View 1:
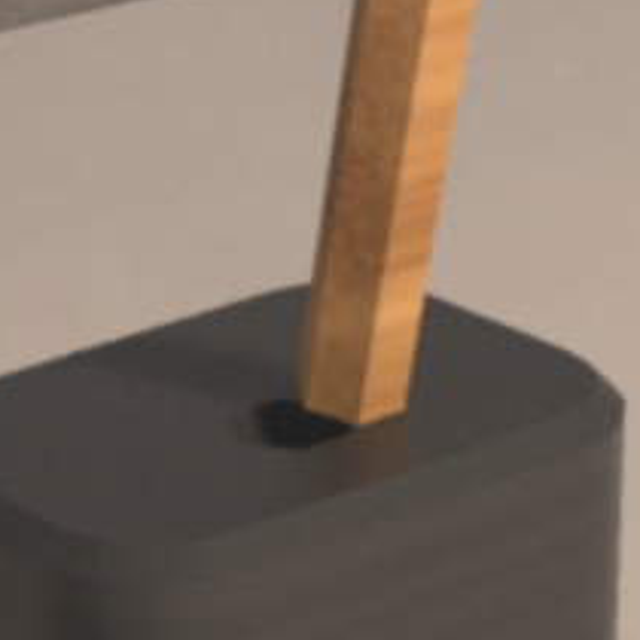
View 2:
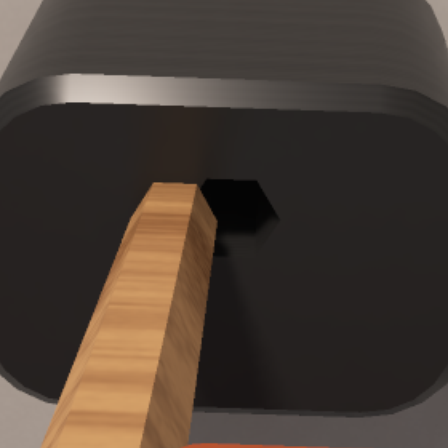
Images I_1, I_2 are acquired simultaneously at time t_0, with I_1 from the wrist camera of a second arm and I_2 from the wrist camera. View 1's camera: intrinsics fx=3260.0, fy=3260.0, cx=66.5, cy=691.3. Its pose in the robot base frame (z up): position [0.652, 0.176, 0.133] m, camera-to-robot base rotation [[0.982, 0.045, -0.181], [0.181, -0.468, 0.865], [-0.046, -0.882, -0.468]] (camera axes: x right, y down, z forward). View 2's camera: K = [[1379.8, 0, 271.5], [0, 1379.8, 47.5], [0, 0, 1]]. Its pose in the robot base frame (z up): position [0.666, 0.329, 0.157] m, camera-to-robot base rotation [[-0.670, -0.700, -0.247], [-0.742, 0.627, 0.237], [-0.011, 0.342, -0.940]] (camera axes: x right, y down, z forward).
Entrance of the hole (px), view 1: [290, 424]
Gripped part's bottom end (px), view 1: [349, 391]
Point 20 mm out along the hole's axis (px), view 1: [285, 128]
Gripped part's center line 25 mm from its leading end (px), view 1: [405, 51]
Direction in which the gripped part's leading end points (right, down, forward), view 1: [-0.08, 0.77, 0.63]
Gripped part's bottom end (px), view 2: [174, 220]
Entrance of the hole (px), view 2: [230, 218]
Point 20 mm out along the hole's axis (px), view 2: [220, 341]
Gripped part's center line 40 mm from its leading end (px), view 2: [131, 383]
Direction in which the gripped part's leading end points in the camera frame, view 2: [-0.01, -0.12, 0.99]
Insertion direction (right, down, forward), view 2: [0.01, -0.34, 0.94]
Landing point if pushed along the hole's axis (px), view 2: [174, 215]
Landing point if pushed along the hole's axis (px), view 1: [349, 404]
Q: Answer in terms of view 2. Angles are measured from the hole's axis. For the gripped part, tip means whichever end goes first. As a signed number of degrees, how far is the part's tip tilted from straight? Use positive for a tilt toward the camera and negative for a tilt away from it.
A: -13°
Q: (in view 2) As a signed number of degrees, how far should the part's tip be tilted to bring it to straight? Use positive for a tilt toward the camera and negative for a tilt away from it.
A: +13°
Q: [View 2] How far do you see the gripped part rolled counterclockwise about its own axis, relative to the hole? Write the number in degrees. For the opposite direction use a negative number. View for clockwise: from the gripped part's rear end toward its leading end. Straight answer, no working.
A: 0
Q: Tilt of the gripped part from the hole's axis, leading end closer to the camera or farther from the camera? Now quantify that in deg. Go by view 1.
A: Farther, 11°
